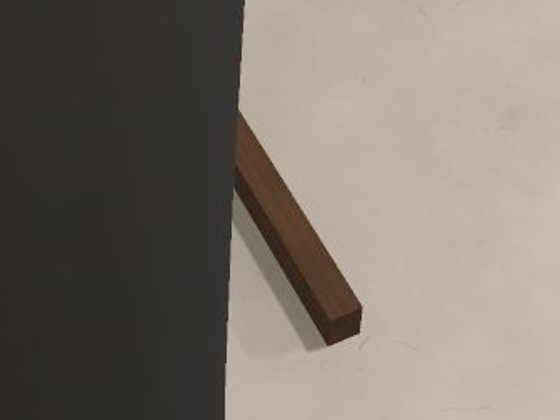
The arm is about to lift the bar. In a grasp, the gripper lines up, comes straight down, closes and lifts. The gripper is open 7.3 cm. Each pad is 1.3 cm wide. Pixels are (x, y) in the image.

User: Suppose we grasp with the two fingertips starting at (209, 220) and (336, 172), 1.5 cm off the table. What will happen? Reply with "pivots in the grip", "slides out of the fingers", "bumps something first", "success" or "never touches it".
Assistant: success
